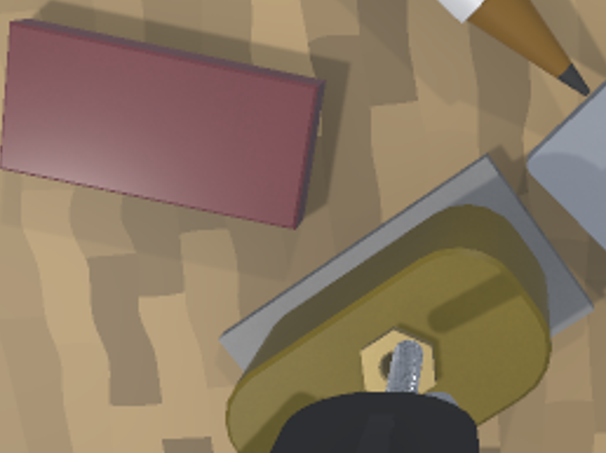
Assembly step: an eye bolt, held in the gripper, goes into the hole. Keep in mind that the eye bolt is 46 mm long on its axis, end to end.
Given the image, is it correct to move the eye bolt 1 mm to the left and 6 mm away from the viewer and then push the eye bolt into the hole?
Yes. It's already straight, so go ahead.
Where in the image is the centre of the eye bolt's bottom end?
(408, 352)
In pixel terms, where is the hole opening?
(398, 368)
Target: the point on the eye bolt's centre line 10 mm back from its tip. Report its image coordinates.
(404, 376)
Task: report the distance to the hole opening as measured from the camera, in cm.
18.7 cm
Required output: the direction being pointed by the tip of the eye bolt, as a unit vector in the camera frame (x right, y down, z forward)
[0.00, -0.29, 0.96]
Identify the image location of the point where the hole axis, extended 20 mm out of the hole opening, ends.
(383, 418)
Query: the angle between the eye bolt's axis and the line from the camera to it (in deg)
22
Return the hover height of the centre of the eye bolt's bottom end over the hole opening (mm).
6
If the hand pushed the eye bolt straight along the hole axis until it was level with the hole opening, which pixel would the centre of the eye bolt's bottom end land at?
(412, 339)
